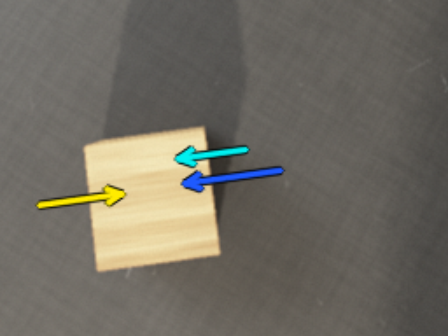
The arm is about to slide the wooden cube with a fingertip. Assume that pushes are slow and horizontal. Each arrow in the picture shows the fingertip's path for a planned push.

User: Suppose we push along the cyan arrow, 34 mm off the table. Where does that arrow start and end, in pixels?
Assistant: From (245, 149) to (178, 158)

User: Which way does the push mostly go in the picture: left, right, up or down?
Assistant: left

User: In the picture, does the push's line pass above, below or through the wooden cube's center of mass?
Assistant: Above it

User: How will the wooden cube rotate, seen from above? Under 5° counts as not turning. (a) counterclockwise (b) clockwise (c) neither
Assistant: a
